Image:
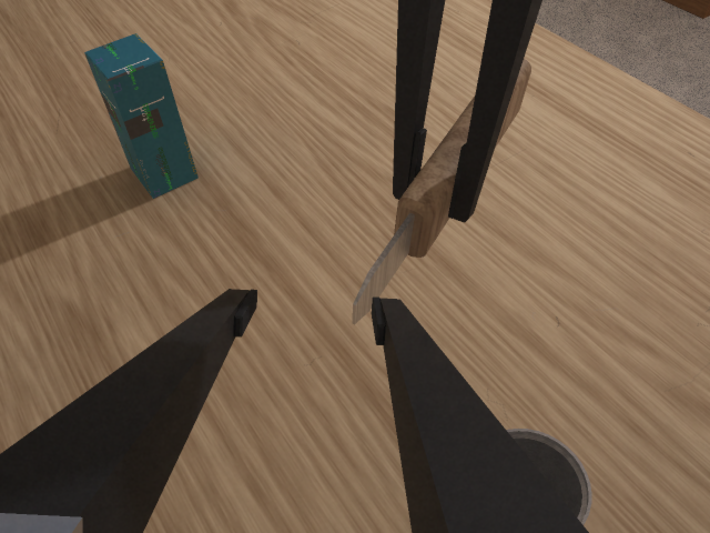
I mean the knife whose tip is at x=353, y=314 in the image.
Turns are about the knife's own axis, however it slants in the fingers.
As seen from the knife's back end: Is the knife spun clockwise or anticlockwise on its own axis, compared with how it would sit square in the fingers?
anticlockwise
